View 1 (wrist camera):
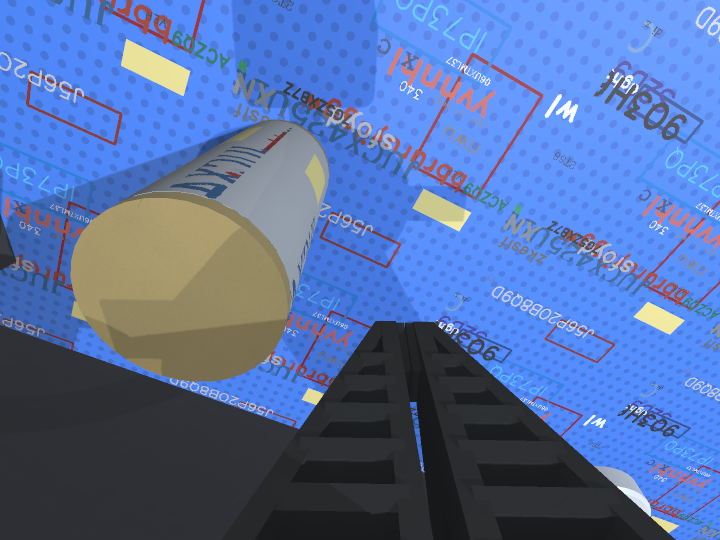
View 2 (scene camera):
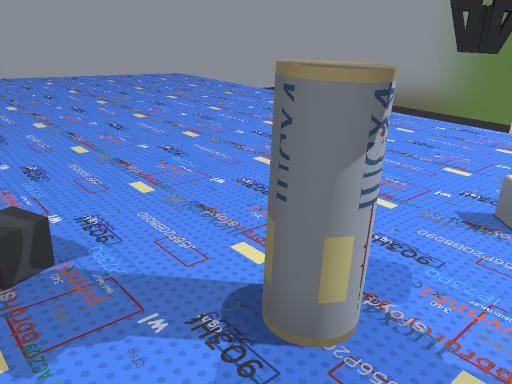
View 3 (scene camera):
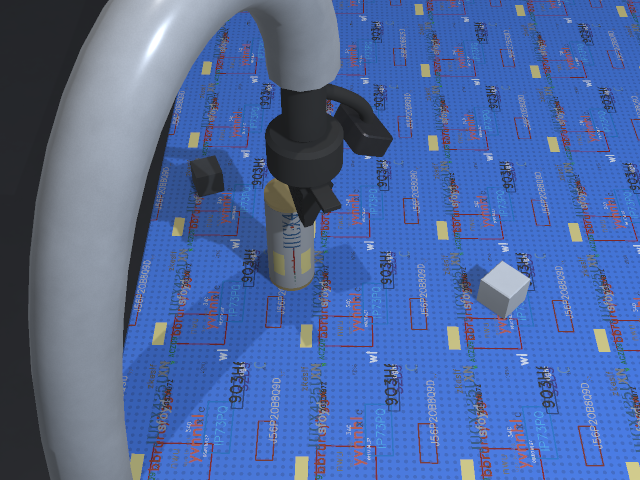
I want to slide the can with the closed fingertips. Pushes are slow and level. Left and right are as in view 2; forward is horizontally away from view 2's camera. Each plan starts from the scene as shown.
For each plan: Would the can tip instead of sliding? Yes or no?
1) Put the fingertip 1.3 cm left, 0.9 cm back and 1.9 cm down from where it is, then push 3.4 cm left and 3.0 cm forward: Yes
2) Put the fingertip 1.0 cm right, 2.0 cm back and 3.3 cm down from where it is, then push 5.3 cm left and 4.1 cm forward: Yes
